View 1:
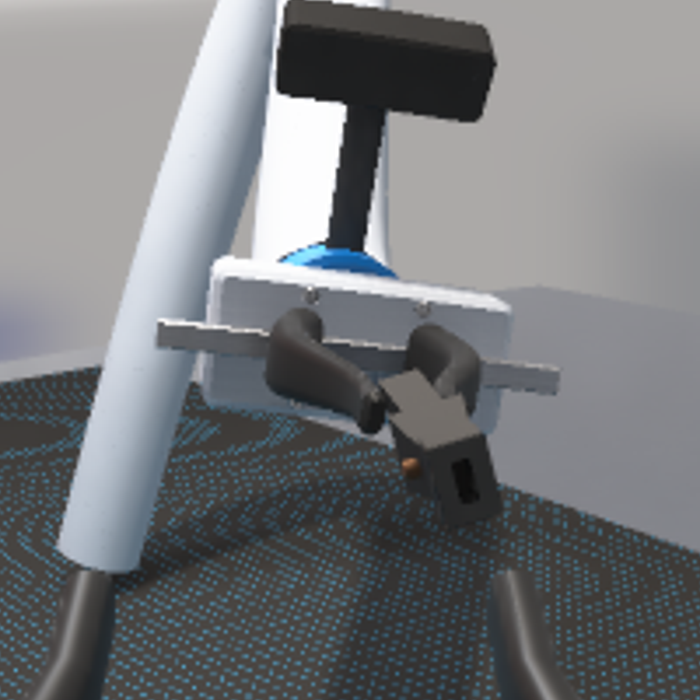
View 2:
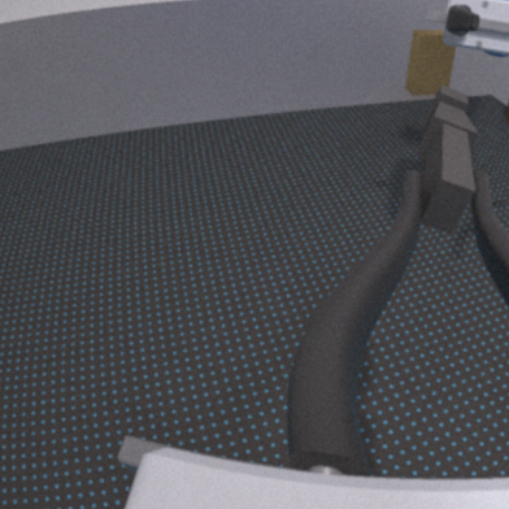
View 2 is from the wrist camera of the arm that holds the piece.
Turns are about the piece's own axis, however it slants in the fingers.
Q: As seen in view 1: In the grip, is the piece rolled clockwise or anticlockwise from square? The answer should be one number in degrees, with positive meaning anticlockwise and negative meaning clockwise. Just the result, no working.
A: 24
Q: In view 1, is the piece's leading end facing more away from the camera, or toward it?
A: toward
